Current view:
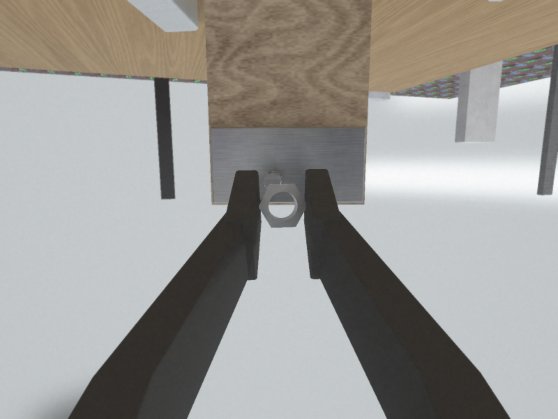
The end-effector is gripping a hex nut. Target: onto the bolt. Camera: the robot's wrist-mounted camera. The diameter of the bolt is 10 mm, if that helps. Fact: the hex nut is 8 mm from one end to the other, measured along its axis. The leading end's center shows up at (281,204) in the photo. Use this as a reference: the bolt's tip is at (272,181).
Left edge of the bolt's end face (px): (263,181)
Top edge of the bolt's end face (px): (272,172)
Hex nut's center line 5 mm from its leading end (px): (282,205)
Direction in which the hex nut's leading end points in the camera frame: [-0.07, -0.10, 0.99]
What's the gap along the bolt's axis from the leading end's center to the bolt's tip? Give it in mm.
Unclear when looking along the axis: roughly 34 to 53 mm. A look from the side would settle it.
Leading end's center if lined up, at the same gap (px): (269,190)
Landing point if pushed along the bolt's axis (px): (281,192)
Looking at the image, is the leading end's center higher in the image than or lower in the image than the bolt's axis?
Lower
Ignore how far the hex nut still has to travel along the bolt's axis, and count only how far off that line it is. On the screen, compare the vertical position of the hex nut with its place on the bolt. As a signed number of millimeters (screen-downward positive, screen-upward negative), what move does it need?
-6 mm
